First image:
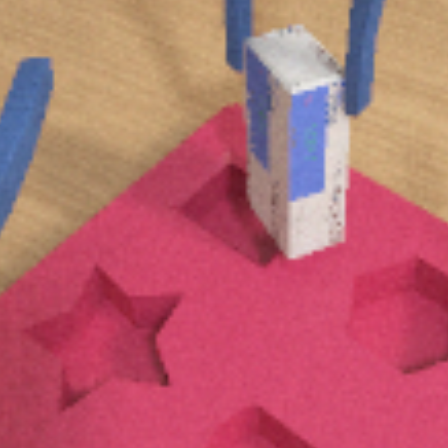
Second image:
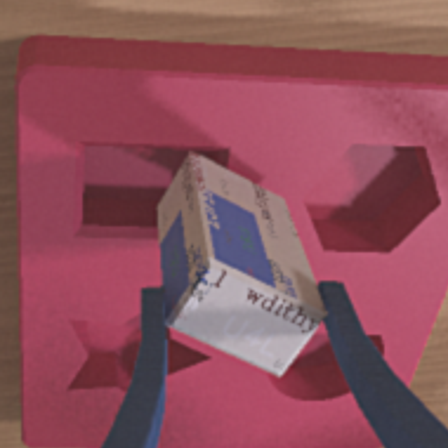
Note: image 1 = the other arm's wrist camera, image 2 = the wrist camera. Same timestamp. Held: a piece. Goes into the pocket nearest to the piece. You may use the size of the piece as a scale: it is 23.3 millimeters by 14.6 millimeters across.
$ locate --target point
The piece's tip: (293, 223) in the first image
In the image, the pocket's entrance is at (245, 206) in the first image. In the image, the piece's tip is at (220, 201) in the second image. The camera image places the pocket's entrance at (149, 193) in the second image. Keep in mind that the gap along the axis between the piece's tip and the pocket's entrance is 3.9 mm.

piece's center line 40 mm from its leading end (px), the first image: (296, 90)
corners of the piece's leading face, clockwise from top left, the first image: (252, 204), (297, 190), (337, 242), (290, 259)
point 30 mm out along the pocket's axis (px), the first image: (238, 124)
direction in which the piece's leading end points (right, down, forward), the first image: [0.01, 0.81, 0.58]
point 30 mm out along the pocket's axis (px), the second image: (160, 275)
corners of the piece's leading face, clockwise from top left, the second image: (192, 155), (277, 198), (246, 244), (163, 203)
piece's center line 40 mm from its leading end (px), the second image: (240, 293)
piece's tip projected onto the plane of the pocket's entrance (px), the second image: (217, 191)
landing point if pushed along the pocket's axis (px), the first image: (294, 233)

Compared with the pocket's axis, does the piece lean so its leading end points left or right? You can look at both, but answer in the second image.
right

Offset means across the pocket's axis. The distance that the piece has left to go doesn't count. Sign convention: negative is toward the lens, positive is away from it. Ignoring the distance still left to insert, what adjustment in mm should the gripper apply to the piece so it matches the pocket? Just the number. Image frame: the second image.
-3.1

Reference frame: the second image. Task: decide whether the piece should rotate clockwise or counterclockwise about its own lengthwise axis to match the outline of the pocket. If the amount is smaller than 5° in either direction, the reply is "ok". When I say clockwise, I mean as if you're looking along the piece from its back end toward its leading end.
counterclockwise

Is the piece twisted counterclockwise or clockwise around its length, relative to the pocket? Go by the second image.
clockwise

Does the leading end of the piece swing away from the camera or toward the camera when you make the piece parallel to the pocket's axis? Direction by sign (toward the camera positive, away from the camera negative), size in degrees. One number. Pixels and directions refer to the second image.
9

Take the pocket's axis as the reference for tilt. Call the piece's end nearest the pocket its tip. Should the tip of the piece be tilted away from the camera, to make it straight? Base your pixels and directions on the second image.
No

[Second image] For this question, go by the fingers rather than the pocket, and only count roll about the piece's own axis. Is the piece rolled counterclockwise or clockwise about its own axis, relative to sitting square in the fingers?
clockwise

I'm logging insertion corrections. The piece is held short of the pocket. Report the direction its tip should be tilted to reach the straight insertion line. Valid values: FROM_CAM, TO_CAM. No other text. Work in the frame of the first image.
FROM_CAM

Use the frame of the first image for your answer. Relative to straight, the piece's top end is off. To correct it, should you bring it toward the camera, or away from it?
toward
